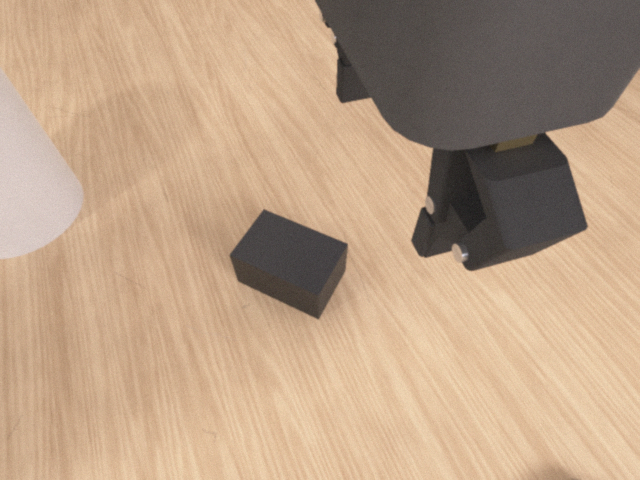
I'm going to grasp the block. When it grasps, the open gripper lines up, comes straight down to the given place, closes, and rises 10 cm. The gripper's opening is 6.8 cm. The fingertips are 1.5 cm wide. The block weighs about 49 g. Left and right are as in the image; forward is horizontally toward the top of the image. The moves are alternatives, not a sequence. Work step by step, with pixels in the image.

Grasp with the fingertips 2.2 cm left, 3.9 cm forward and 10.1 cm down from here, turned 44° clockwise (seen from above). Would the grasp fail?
Open fingertips: (300, 278) and (351, 196)
Their height above the table: 0.9 cm
Way in: a finger hits the block at (308, 275).
Answer: Yes.

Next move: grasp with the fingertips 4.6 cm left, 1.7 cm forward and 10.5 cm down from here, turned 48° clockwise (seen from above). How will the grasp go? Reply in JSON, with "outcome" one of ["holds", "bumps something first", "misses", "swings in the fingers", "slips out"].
Open fingertips: (250, 314) and (316, 228)
Their height above the table: 0.6 cm
Way in: clear.
The fingers overlap it by 2.3 cm from their tips.
Width at the pads: 3.6 cm
Once gripped, the pads press on it about 5° from head-on.
Weight: about 49 g
Center of mass: (290, 263), 0.4 cm horizontally from the middle of where it's gripped
The pads can hold that.
Answer: {"outcome": "holds"}

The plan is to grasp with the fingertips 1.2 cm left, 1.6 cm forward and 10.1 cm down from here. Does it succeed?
Open fingertips: (327, 221) and (365, 318)
Their height above the table: 1.0 cm
Way in: clear.
The fingers overlap it by 1.9 cm from their tips.
They meet a corner or a slope.
That's too steep for friction to hold.
Answer: No
